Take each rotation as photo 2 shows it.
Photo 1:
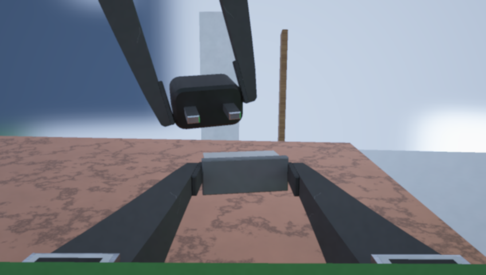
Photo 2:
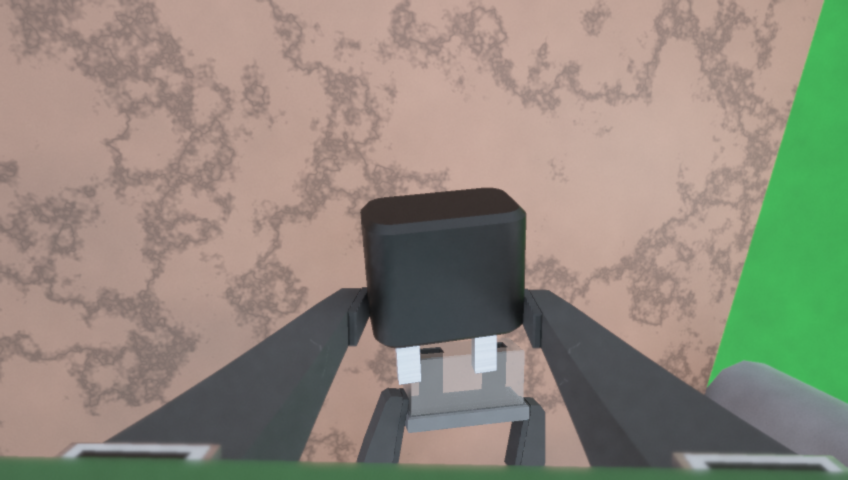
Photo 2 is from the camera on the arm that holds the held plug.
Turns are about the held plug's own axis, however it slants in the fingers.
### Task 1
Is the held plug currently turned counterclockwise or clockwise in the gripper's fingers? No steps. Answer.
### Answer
counterclockwise
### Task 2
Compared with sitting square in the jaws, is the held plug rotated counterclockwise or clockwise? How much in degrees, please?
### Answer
counterclockwise, 12°
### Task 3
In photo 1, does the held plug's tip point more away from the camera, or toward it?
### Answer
toward
